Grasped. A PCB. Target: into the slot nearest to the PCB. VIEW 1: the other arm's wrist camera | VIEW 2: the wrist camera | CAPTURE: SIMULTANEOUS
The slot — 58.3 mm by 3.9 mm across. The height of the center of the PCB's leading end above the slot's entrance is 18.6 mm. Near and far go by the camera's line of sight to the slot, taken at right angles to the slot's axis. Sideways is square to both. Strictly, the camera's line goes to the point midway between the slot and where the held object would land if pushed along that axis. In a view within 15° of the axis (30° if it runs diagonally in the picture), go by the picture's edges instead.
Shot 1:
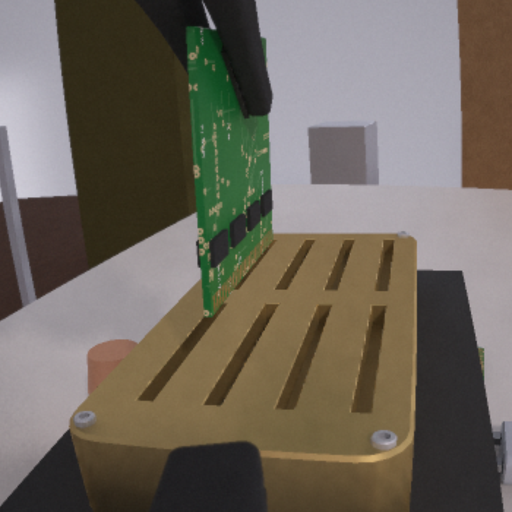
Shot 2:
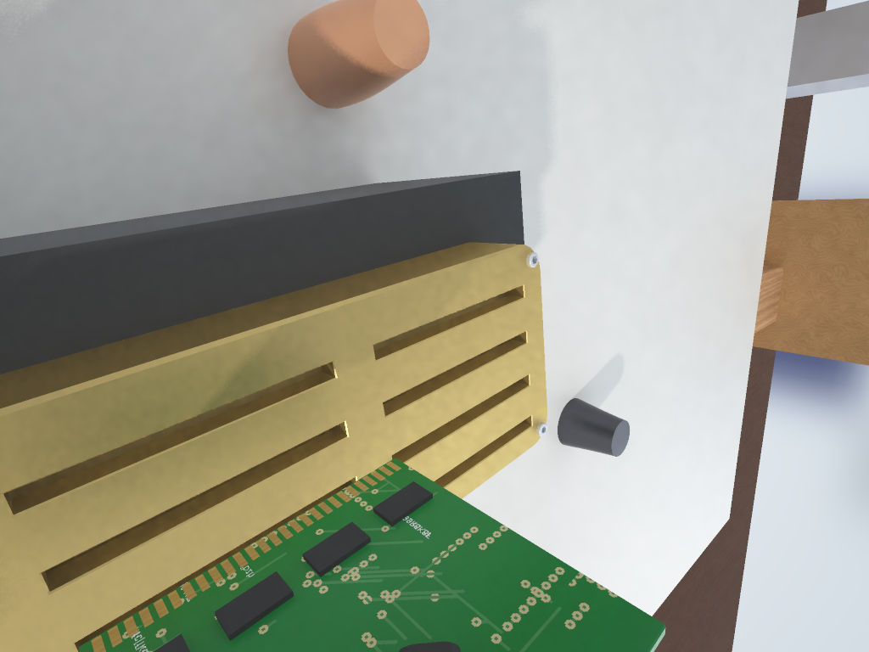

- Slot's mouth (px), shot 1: x=246, y=345
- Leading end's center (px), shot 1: x=244, y=272
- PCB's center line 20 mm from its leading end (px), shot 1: x=240, y=190
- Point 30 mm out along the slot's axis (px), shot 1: x=236, y=227
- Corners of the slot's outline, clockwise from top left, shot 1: x=265, y=302, x=278, y=303, x=220, y=405, x=202, y=403
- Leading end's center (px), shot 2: x=269, y=536
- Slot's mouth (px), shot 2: x=223, y=492
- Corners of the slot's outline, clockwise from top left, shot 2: x=41, y=574, x=345, y=422, x=347, y=436, x=50, y=592
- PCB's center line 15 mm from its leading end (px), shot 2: x=313, y=585
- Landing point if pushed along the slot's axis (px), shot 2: x=229, y=493
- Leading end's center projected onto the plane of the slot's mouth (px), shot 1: x=250, y=344
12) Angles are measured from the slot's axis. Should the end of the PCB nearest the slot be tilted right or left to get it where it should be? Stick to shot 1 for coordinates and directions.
right
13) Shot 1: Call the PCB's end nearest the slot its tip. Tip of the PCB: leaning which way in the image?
Left
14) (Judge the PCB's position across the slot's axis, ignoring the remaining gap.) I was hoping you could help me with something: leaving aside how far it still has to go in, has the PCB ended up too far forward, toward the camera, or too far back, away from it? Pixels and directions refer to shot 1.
back
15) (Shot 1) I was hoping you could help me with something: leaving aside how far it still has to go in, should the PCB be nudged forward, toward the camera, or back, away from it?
forward
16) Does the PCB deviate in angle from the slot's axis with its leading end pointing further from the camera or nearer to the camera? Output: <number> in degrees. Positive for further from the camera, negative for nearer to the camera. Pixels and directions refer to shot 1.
1
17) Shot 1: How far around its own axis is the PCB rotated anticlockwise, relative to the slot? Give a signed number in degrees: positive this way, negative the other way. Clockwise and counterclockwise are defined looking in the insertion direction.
0
